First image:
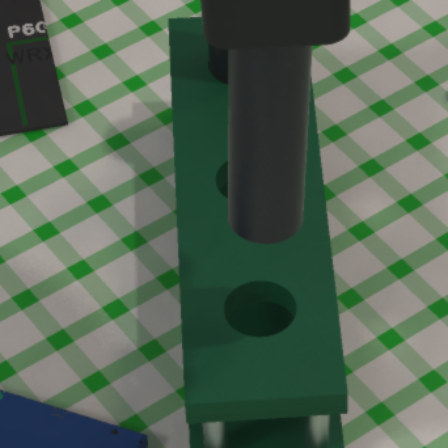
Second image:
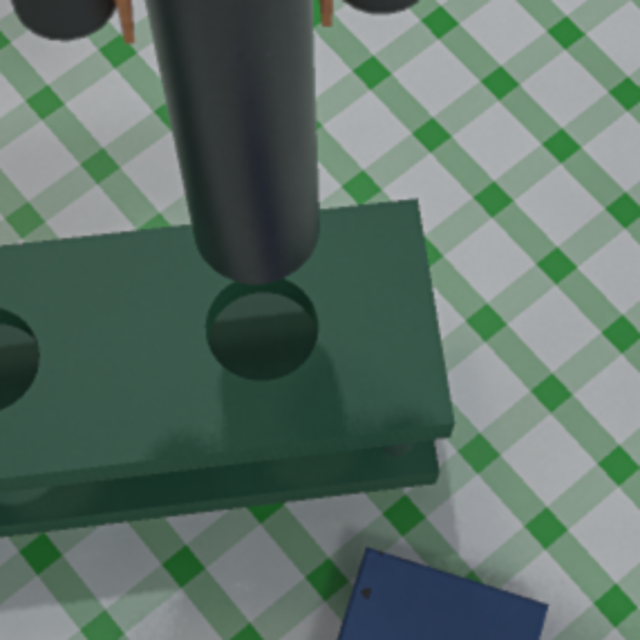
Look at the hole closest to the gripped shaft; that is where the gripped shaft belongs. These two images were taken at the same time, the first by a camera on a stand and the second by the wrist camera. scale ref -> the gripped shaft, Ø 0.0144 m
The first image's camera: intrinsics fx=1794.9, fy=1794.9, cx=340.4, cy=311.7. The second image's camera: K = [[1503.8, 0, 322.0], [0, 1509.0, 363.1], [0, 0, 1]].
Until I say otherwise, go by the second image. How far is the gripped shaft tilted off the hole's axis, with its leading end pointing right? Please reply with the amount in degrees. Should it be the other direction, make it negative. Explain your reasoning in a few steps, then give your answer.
Leading end at [256, 225]
30 mm back along its center line: [239, 81]
If it were straight, that would be at [246, 91]
The difference has a component of 6.2 px left
At about 10.64 px/mm, that's 6.2 / 10.64 = 0.6 mm
Its top leans asin(0.6 / 30) = 1° that way, so its leading end points right
=> 1
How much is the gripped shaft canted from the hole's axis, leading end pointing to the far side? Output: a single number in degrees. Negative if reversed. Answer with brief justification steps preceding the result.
If it were straight, the gripped shaft would be seen about 25° from end-on
It's seen about 27° from end-on
Its top leans 27 - 25 = 2° to the far side, so its leading end points to the near side
=> -2
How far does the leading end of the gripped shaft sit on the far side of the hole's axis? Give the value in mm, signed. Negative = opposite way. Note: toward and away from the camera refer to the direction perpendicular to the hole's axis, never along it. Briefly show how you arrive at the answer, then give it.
The second image: leading end at [256, 225], hole at [262, 326]
The first image: leading end at [265, 216], hole at [260, 308]
Let g be the gap along the axis, d the offset away from the second image's camera, and s the offset to the right in the second image
s ≈ 0.3 mm
In the second image it looks 11.4 mm out along the axis: 0.36 g + 0.93 d = 11.4
In the first image it looks 17.5 mm out along the axis: 0.64 g - 0.77 s = 17.5
Solving: g = 27.7 mm, d = 1.5 mm
=> 1.5
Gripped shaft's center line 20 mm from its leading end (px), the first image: [267, 140]
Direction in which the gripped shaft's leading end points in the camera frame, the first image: [-0.05, 0.65, 0.76]
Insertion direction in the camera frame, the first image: [-0.01, 0.63, 0.77]
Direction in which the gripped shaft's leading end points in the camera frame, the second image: [0.01, 0.37, 0.93]
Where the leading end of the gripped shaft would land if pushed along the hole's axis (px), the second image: [263, 315]
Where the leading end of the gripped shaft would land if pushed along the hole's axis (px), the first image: [267, 309]
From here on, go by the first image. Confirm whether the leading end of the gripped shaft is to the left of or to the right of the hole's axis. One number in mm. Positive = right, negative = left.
1.5
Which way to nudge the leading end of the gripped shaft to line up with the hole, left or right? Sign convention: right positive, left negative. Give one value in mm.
-1.5
